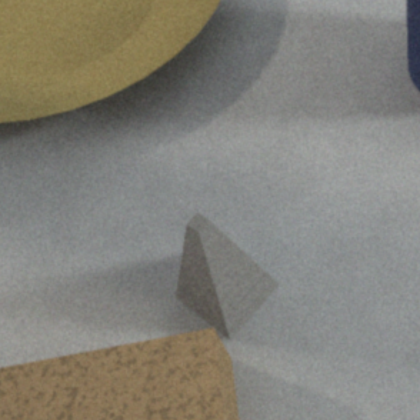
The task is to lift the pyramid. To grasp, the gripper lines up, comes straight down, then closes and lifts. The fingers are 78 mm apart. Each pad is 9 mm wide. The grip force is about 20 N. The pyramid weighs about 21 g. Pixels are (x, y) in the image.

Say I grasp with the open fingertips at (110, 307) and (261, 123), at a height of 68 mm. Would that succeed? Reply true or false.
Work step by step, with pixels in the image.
Way in: clear.
Between the pads: nothing. They close 10 mm short of it.
Answer: false
